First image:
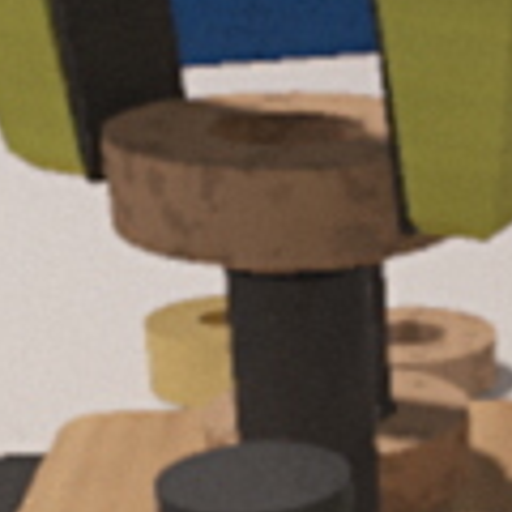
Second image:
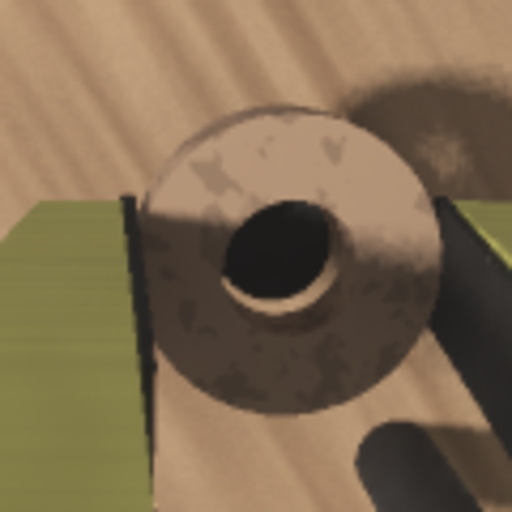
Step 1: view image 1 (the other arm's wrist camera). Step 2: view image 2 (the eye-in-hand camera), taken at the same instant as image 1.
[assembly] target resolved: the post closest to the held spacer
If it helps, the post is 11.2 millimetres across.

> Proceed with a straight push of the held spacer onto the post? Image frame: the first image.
Yes. It's lined up and straight, so guide it straight on.
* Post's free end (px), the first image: (296, 260)
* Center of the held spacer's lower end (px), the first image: (294, 221)
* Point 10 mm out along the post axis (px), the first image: (287, 137)
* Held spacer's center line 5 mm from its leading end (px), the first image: (290, 159)
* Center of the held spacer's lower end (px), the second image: (278, 249)
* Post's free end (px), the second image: (273, 244)
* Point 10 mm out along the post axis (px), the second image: (290, 268)
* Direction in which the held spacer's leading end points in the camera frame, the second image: [0.00, -0.22, 0.97]
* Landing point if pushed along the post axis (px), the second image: (273, 242)
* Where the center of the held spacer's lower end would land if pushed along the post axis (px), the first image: (297, 259)
